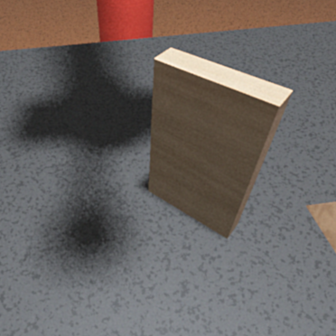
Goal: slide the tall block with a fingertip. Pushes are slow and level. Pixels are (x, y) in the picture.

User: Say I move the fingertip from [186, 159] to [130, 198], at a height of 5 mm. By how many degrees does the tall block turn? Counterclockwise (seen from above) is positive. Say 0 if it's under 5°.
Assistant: 43
